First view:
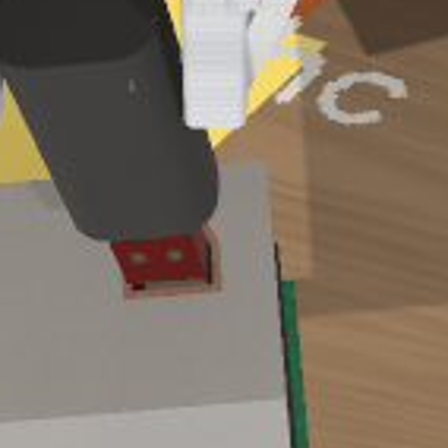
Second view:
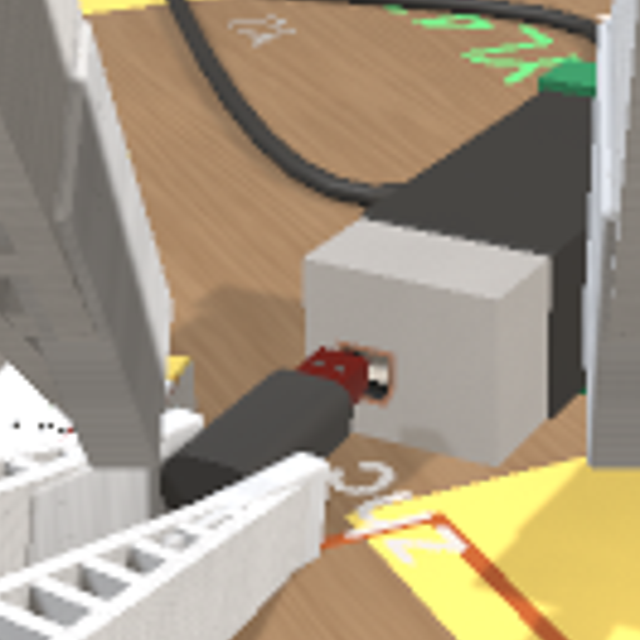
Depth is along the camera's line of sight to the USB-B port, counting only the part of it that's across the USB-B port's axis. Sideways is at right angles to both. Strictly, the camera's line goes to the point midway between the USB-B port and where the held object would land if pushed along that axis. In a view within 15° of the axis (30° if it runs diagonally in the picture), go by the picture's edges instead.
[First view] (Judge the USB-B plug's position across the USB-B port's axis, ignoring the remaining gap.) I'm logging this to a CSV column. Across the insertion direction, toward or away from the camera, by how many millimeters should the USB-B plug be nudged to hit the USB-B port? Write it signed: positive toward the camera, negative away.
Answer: -2.7

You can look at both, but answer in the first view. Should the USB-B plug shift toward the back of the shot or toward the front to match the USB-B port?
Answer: Toward the back

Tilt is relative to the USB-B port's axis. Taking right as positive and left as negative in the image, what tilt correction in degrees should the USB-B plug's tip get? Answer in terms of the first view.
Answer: -5.0°

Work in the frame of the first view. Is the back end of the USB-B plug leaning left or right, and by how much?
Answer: Left, 5.0°
